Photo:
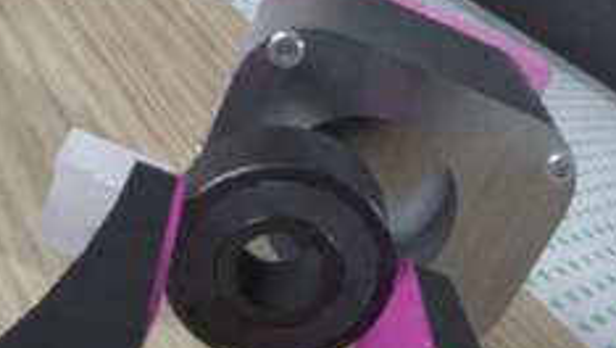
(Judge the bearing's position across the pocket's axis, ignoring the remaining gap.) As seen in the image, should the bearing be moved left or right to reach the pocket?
Right

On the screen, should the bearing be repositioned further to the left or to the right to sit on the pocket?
It should be repositioned further to the right.

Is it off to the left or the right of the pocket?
left

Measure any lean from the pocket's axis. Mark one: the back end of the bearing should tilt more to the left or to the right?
left

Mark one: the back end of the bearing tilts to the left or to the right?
right

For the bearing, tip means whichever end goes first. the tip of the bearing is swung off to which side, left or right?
left

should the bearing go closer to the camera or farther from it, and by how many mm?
farther from the camera, 4.1 mm

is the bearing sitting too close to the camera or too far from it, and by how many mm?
too close to the camera, 4.1 mm
